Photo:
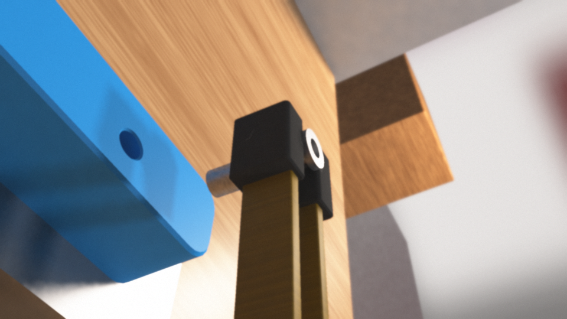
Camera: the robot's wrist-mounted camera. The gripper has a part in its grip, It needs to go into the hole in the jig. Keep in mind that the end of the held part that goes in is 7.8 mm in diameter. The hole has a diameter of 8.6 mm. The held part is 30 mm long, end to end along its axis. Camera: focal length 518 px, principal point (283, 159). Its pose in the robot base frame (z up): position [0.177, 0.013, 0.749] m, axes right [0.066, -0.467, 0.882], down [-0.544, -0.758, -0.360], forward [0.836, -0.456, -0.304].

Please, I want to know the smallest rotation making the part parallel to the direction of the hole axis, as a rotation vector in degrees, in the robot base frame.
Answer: [-1, 3, 0]
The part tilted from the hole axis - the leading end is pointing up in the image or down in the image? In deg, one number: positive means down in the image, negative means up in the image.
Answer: -2
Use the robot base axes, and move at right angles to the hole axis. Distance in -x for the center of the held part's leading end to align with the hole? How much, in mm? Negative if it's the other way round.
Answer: -6
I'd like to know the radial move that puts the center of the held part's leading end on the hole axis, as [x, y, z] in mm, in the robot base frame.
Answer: [5.9, 18.1, 0.0]
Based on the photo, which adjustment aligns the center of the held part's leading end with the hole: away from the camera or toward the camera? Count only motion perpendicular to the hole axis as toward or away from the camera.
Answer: Toward
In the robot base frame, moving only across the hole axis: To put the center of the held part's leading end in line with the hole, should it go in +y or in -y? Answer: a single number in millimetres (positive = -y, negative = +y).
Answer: -18
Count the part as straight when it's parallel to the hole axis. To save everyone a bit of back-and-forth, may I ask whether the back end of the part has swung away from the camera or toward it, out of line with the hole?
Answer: Toward
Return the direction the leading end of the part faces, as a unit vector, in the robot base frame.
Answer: [0.05, 0.02, -1.00]
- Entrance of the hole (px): (131, 144)
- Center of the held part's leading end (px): (213, 184)
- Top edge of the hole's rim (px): (124, 129)
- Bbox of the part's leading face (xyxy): [205, 170, 221, 197]
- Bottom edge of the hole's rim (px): (138, 158)
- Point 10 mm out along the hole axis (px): (160, 130)
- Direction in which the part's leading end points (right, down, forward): [-0.89, 0.31, 0.34]
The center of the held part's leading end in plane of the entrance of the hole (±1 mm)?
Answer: No
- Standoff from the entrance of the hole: 17 mm
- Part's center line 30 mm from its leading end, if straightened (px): (312, 143)
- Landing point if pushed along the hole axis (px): (163, 204)
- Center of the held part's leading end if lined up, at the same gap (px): (181, 120)
